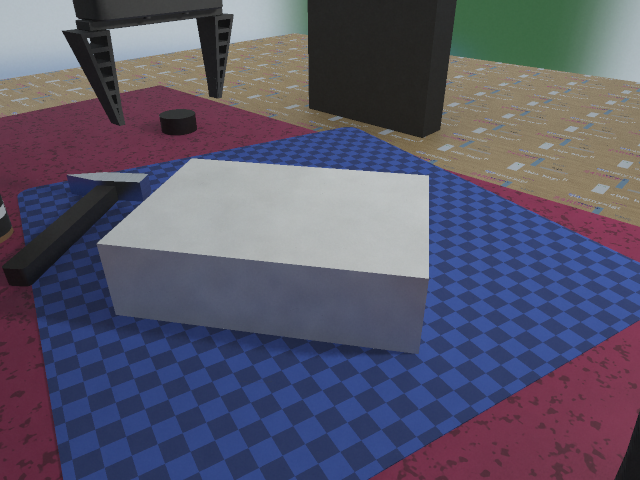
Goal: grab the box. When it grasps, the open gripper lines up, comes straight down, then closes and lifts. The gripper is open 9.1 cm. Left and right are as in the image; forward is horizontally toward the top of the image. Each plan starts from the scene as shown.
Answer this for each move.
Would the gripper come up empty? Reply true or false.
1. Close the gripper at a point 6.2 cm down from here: true
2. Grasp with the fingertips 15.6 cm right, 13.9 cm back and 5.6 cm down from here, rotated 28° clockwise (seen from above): true
